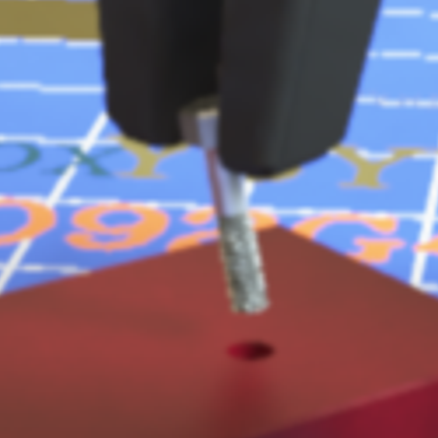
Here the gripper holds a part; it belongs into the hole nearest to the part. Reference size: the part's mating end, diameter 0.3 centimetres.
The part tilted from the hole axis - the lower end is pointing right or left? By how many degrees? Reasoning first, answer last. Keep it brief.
Lower end at (249,307)
10 mm back along its center line: (228,190)
If it were straight, that would be at (250,189)
The difference has a component of 21.9 px left
At about 12.65 px/mm, that's 21.9 / 12.65 = 1.7 mm
Its top leans asin(1.7 / 10) = 10° that way, so its lower end points right
Answer: 10 deg right

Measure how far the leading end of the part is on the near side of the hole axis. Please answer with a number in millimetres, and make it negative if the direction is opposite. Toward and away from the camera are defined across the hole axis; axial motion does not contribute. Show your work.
Lower end at (249,307), hole at (250,350)
Gap along the axis ≈ 3.0 mm
Pushed straight in, it lands at (249,342)
Its miss has a component of 8.6 px to the far side
Scale that way ≈ 4.8 px/mm
Offset = 8.6 / 4.8 = 1.8 mm
Answer: -1.8

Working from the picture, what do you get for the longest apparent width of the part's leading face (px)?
37

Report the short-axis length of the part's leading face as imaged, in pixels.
13

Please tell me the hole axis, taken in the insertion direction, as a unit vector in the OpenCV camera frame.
[-0.01, 0.96, 0.30]

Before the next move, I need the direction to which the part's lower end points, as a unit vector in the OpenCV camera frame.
[0.17, 0.95, 0.27]

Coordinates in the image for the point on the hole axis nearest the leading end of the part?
(250,315)
